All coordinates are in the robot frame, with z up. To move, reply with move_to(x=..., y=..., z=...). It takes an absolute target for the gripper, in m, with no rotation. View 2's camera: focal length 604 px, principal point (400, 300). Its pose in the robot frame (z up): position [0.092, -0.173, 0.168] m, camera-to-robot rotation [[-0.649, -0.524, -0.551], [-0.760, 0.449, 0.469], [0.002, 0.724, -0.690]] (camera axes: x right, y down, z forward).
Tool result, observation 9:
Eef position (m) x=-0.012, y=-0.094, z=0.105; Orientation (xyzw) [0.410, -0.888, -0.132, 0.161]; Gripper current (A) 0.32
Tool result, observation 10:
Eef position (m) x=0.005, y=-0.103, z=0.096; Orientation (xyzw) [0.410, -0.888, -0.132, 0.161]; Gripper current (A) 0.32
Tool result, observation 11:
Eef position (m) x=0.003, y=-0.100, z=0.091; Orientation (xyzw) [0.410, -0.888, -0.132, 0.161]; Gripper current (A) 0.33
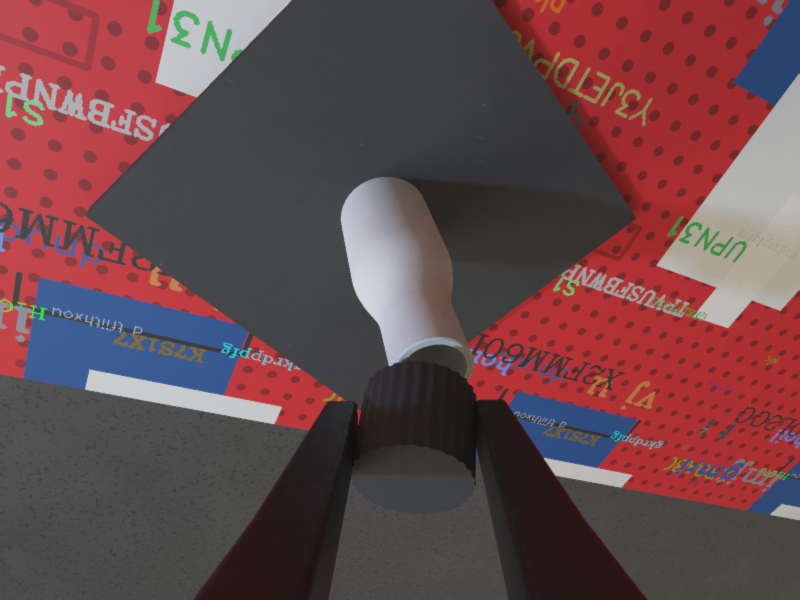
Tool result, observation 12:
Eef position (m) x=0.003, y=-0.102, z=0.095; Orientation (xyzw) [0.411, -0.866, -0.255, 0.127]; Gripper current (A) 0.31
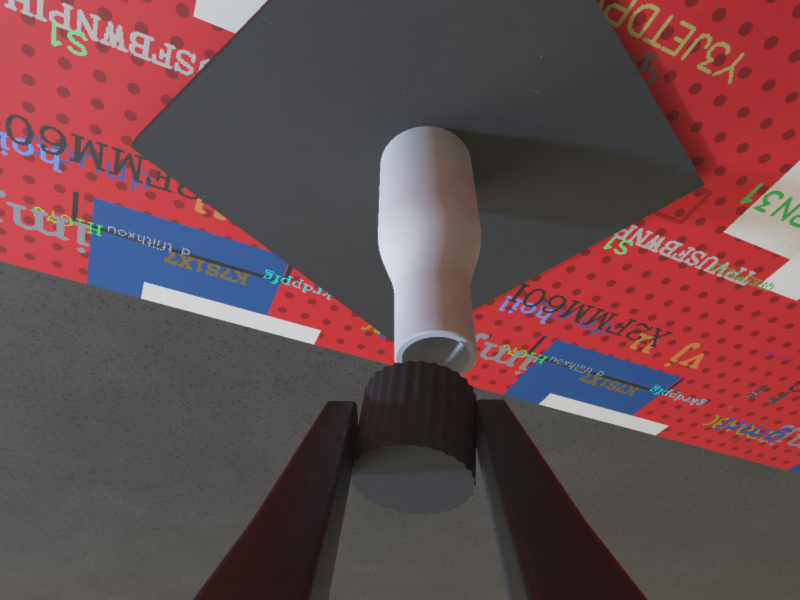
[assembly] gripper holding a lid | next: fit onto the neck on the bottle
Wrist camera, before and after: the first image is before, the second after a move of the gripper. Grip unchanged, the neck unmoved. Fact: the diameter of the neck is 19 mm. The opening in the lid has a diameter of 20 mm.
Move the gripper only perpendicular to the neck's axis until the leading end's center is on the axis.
move_to(x=0.004, y=-0.108, z=0.095)
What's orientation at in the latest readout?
[0.411, -0.866, -0.255, 0.127]
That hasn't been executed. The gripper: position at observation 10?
x=0.005, y=-0.103, z=0.096
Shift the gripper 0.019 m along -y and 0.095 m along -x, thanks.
move_to(x=-0.092, y=-0.121, z=0.095)
